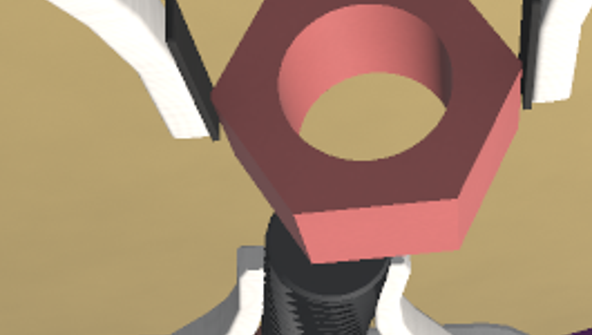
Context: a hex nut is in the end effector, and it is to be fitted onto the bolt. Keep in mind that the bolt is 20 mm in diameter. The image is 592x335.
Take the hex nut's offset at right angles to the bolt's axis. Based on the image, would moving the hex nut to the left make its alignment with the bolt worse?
No
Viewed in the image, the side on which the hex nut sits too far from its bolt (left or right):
Right
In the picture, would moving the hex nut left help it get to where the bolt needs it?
Yes
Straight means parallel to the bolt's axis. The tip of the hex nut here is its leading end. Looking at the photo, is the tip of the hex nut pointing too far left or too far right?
It's pointing too far right.
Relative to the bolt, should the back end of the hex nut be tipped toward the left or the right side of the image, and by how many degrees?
Toward the right side, 10 degrees
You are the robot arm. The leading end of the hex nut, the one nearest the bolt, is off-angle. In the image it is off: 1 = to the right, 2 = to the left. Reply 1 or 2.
1
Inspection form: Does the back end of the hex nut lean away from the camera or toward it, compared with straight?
The back end leans 3° toward the camera.
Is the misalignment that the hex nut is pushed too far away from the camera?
Yes
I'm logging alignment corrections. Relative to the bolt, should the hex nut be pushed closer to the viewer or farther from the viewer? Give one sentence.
It should be pushed closer to the viewer.
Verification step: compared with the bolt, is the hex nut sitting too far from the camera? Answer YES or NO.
YES
